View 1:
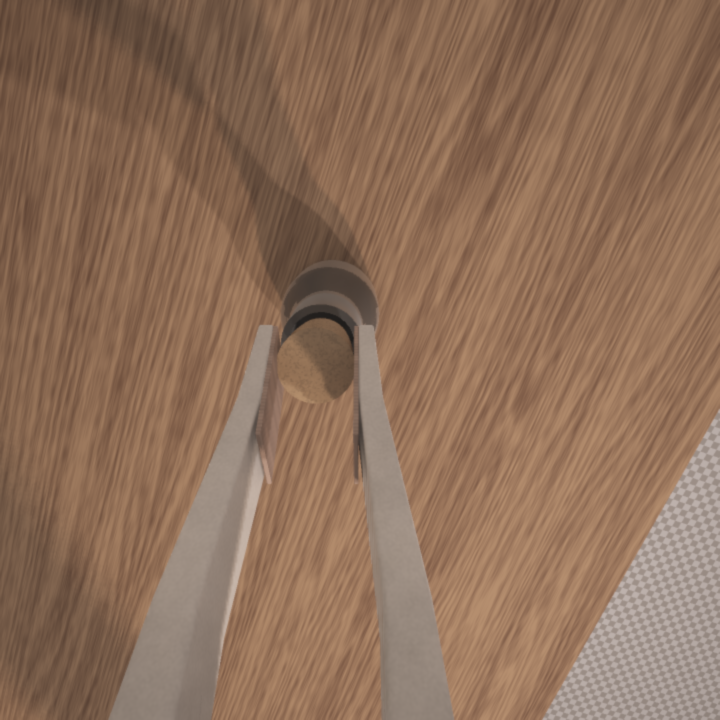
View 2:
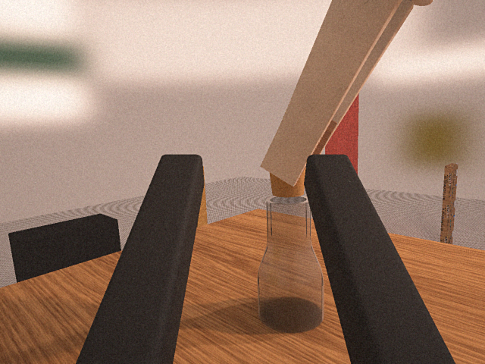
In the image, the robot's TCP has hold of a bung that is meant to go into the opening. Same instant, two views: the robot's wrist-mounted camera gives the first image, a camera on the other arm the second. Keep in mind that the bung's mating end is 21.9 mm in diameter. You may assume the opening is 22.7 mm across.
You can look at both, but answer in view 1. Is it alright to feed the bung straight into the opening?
Yes. It's lined up and straight, so slide it straight in.
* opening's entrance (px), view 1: (321,344)
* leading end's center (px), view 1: (321,346)
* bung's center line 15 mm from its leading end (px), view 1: (318,358)
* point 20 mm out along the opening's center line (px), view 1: (317,360)
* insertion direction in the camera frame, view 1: [0.00, -0.27, 0.96]
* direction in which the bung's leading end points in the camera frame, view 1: [0.00, -0.27, 0.96]
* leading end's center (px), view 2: (288,194)
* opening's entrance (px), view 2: (288,199)
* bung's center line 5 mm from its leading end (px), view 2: (287,186)
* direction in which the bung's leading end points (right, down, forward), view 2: [0.05, 0.98, 0.17]
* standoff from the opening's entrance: 3.4 mm
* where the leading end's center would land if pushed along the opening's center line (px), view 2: (288,199)
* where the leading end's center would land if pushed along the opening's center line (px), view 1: (322,344)
